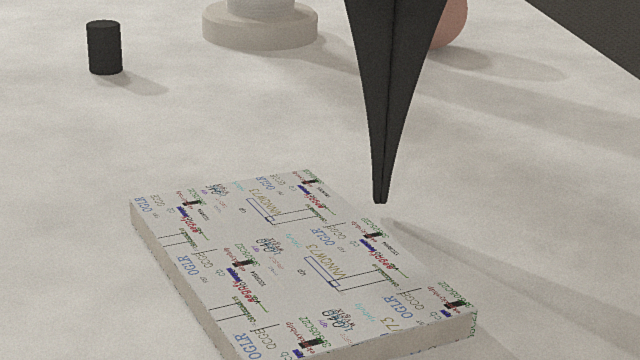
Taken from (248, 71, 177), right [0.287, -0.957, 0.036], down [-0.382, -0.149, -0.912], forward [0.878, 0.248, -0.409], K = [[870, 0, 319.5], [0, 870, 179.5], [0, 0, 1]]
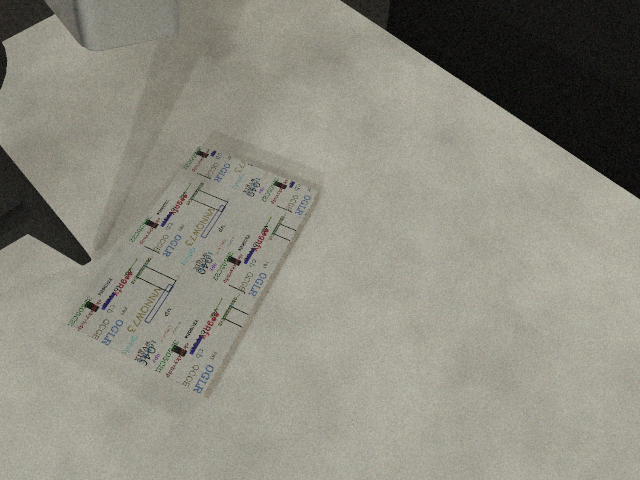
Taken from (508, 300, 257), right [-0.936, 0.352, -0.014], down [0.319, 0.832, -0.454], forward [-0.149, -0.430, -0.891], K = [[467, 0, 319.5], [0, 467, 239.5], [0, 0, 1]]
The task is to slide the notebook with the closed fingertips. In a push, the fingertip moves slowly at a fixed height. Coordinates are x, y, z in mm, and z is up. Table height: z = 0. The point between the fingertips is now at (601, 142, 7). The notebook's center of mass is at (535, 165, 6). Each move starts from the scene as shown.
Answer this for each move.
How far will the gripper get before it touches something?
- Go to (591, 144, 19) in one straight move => All the way
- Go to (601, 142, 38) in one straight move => All the way
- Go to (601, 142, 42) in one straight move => All the way
